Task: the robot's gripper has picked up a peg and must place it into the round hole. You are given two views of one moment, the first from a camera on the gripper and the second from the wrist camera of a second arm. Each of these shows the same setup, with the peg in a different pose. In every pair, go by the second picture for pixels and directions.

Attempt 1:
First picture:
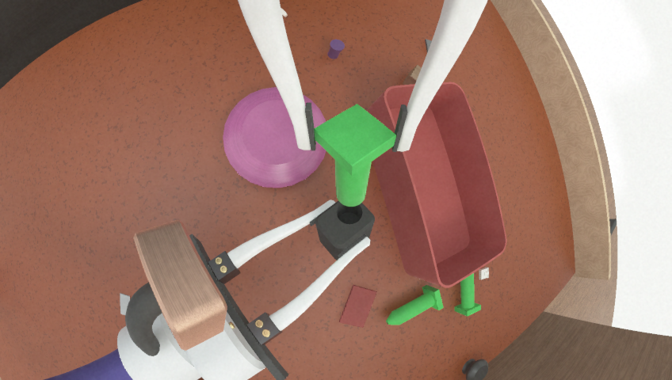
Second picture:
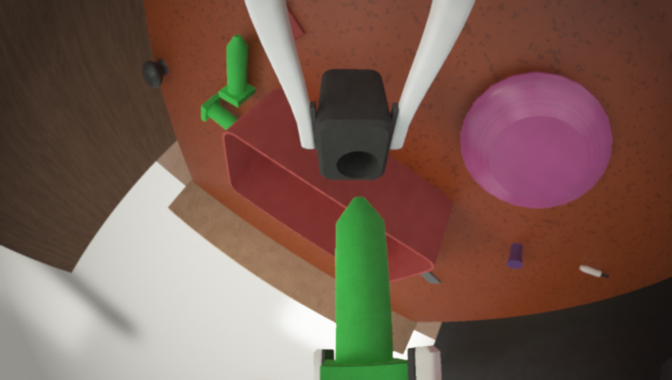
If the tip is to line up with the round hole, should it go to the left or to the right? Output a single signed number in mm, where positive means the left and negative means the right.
0.0
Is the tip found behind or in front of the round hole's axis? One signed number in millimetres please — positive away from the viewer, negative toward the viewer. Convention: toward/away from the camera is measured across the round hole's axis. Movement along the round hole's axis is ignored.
0.0
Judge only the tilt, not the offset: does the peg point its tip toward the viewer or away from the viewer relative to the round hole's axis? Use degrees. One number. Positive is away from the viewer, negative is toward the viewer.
0
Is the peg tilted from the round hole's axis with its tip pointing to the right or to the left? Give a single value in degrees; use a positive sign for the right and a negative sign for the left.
0
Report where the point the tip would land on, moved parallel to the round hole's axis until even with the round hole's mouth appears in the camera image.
(357, 165)
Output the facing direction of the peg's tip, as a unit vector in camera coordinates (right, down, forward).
[-0.01, -0.84, 0.55]
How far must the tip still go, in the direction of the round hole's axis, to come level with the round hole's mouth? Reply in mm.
19.1 mm

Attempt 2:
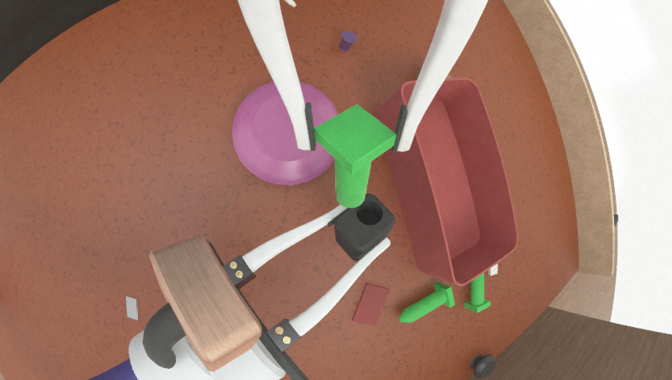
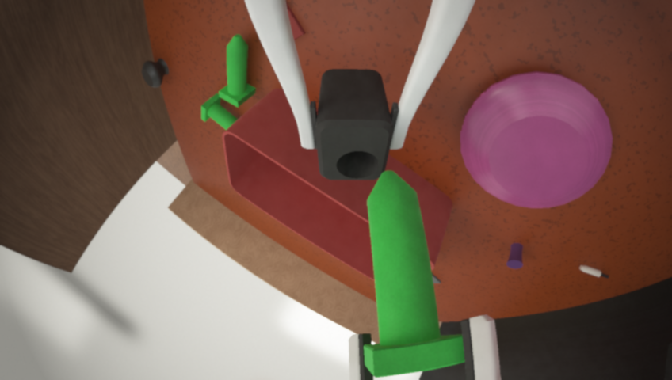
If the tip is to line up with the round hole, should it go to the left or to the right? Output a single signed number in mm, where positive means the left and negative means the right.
12.9
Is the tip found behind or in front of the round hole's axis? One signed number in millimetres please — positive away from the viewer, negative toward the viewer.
-8.3
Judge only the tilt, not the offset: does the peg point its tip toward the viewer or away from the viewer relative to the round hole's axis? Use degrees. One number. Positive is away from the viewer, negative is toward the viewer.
-3
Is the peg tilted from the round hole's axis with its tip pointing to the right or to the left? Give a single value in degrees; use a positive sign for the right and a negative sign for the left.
-2
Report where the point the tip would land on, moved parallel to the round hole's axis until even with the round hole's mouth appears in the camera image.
(384, 151)
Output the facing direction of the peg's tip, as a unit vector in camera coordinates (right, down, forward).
[-0.05, -0.86, 0.51]
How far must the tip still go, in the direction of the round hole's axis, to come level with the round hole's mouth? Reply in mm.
13.2 mm
